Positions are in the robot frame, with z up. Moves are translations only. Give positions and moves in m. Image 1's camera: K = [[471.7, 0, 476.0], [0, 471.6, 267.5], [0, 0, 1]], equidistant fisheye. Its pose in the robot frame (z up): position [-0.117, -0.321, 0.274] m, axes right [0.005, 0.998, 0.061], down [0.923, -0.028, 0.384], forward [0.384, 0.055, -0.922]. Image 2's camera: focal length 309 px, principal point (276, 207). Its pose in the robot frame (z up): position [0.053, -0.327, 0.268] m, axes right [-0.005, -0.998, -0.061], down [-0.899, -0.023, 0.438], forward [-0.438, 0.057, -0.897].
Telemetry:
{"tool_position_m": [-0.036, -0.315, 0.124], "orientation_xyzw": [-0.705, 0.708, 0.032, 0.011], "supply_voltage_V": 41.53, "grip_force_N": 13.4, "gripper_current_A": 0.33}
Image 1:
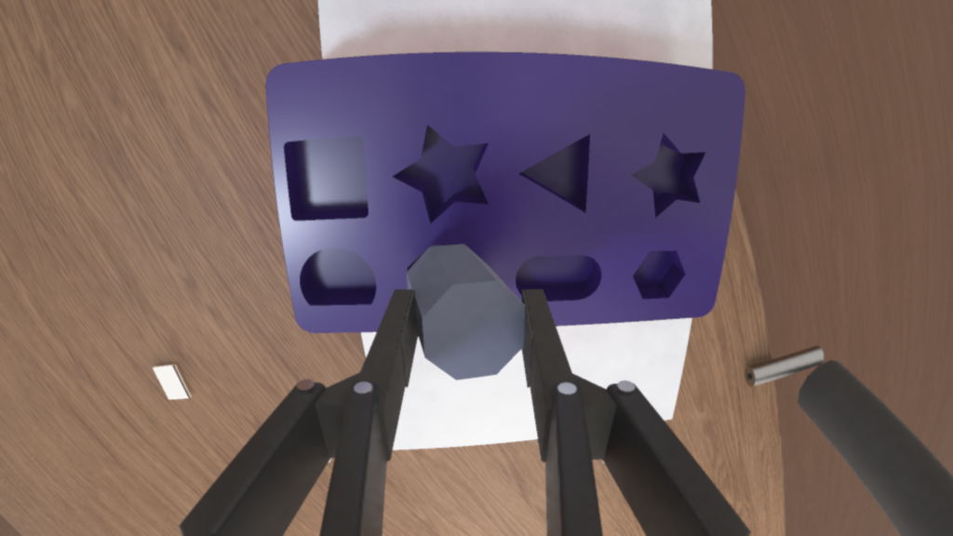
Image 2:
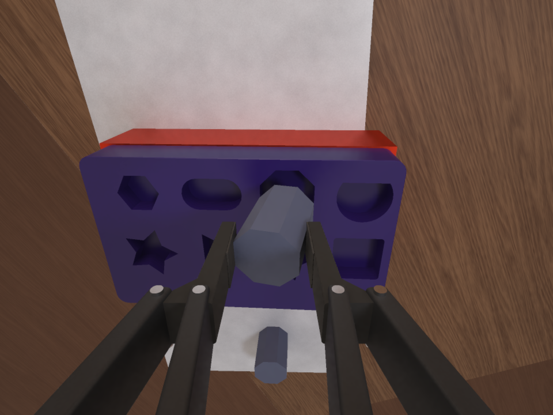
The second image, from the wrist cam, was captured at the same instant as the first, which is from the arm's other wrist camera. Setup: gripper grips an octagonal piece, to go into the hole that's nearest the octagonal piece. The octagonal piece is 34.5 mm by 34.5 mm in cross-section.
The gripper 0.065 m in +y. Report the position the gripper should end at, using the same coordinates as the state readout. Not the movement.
[-0.036, -0.250, 0.124]
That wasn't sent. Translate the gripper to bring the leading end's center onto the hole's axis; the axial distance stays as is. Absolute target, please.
[-0.032, -0.315, 0.124]
